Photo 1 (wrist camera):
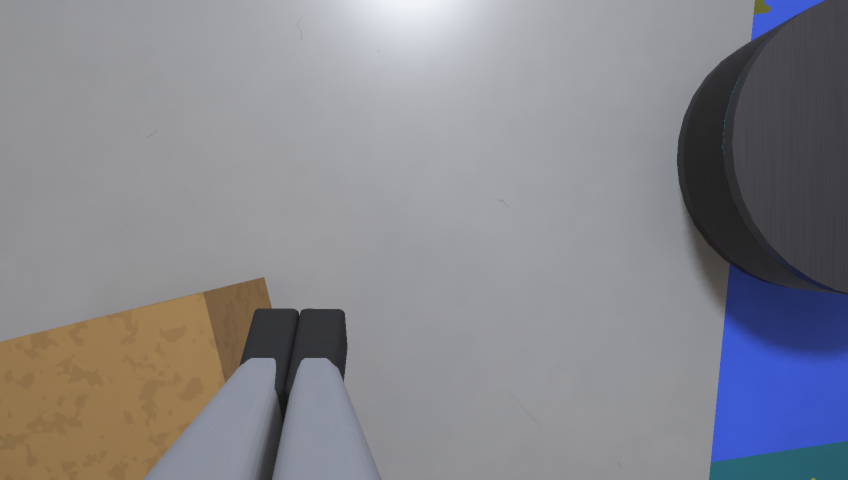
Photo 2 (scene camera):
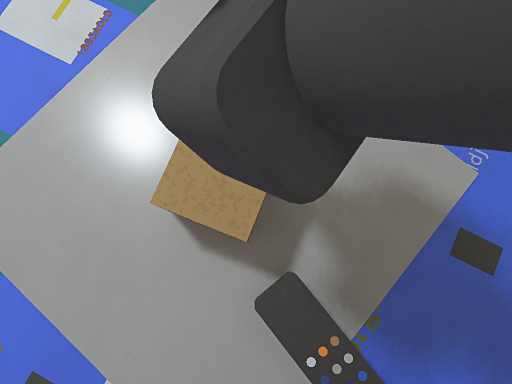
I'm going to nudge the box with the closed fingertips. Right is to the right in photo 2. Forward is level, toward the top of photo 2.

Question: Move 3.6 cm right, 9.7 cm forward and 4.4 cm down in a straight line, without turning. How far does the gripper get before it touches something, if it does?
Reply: All the way
